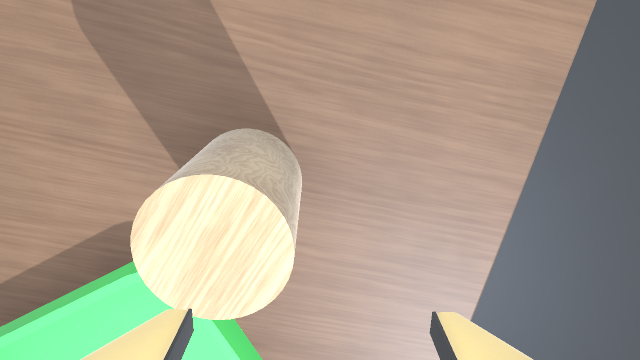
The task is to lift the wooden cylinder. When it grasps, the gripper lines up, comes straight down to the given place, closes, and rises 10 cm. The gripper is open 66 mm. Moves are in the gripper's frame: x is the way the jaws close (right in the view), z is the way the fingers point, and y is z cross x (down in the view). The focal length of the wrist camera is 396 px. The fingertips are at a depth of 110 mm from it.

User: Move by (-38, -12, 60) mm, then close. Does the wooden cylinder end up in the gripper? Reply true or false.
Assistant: true
